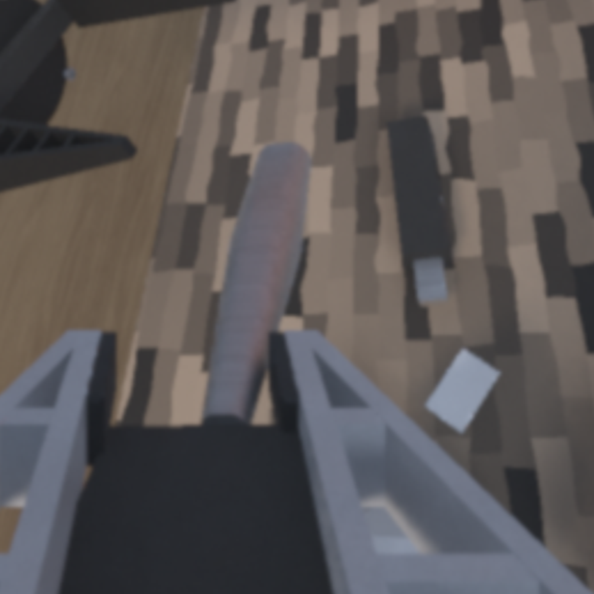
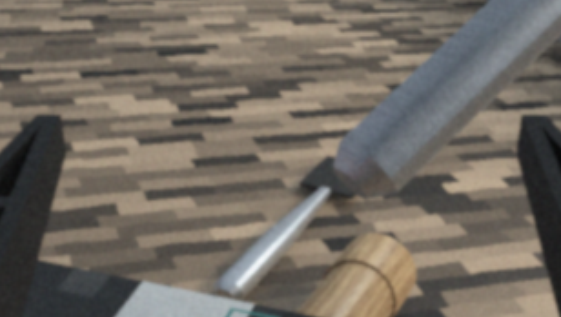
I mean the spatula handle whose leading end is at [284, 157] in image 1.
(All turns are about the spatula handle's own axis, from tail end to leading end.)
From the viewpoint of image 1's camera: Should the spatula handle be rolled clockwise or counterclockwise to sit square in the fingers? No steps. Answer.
clockwise
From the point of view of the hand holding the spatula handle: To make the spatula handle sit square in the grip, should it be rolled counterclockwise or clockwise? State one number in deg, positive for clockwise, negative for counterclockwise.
7.0
